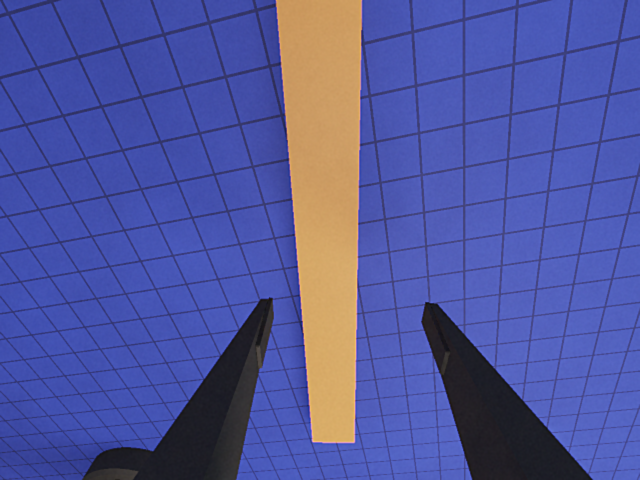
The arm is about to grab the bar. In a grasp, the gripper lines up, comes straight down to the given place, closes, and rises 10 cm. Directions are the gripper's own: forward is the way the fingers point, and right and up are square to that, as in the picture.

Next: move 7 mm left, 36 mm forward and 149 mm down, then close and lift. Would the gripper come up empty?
No.
